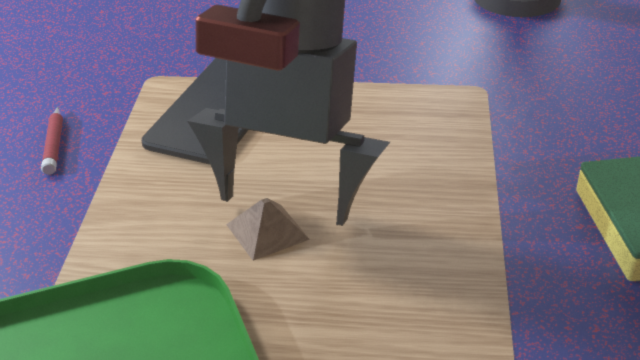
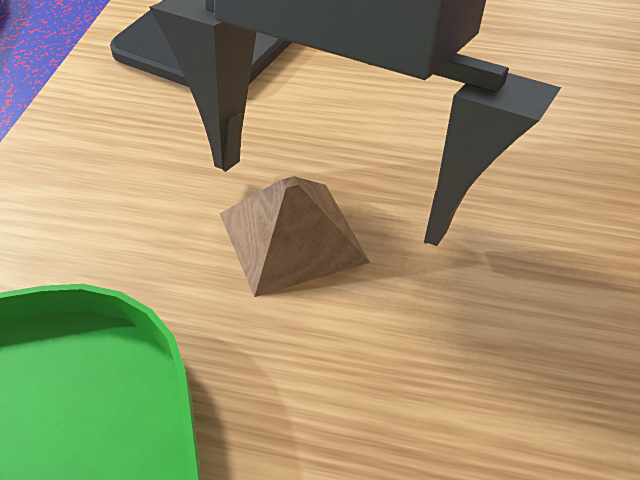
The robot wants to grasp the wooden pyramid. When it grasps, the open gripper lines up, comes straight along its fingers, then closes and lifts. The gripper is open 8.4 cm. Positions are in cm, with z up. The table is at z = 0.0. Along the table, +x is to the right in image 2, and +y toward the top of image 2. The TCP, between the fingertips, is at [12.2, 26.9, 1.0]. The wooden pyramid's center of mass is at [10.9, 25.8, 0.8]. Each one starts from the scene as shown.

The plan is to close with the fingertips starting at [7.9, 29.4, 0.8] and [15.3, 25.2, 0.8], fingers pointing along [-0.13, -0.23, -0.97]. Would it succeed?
No

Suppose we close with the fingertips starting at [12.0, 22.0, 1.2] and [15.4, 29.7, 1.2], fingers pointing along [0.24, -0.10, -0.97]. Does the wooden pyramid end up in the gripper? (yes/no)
no

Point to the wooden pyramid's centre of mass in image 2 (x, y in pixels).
[291, 222]

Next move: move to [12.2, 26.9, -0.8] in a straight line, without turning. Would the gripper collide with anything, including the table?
Yes.

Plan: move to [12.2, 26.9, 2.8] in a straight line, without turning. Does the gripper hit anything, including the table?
No
